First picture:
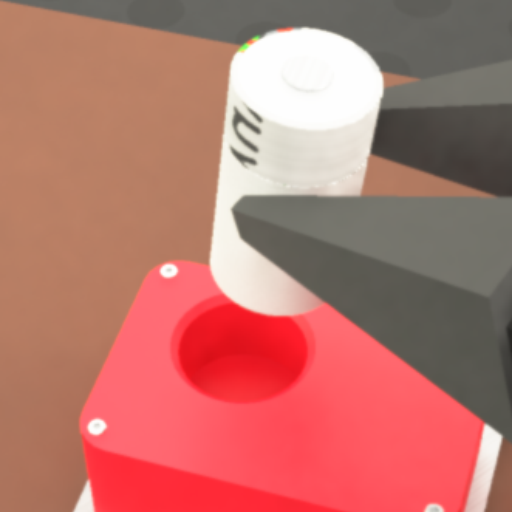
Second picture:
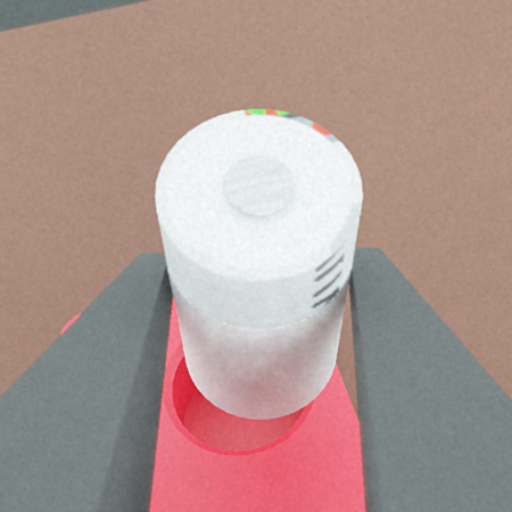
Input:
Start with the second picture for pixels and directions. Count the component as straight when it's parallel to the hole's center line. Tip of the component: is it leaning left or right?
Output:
Left.
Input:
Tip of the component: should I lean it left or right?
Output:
Right.
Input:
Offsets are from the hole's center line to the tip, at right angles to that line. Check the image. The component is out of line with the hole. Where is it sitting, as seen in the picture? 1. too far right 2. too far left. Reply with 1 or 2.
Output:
1
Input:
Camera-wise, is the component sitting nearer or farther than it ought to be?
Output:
nearer
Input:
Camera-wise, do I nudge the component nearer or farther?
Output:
farther
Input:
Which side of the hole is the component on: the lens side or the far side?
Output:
the lens side
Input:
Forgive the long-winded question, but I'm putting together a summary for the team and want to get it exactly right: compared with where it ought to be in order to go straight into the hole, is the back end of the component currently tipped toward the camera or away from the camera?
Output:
Toward
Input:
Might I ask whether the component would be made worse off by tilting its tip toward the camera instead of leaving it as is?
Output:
No
